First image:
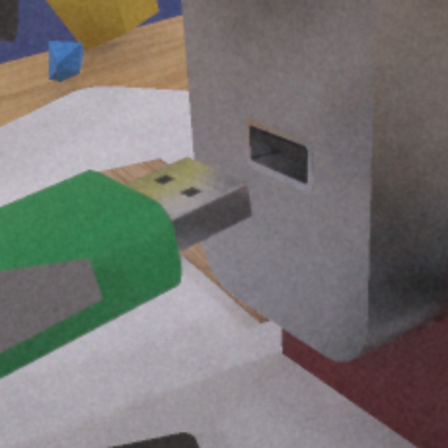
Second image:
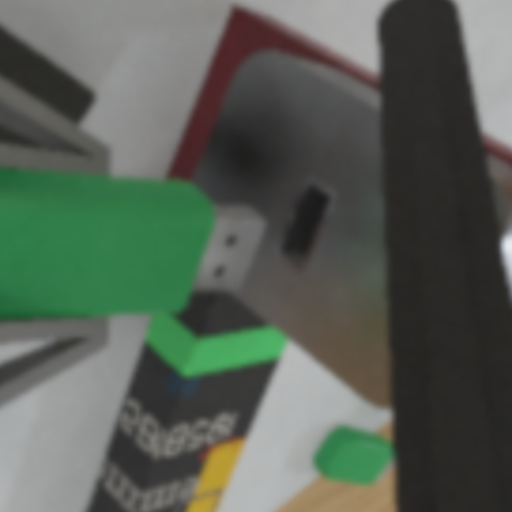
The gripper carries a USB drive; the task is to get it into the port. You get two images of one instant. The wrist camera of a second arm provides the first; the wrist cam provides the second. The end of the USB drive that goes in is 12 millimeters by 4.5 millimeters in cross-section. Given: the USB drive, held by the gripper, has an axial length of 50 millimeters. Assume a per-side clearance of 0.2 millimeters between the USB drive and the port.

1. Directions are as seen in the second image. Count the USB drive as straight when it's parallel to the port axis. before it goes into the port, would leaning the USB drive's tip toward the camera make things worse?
yes
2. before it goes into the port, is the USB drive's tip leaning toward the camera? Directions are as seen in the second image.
yes
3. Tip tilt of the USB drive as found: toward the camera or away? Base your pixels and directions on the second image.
As found, the tip is tilted 8° toward the camera.
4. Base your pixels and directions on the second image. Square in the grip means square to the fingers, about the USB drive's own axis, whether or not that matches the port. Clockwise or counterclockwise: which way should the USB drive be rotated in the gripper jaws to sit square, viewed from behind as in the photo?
Counterclockwise
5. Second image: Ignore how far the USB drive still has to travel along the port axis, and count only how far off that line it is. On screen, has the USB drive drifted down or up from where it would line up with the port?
Down
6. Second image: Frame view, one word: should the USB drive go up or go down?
up
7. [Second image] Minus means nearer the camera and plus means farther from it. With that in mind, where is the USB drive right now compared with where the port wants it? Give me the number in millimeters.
+2.0 mm
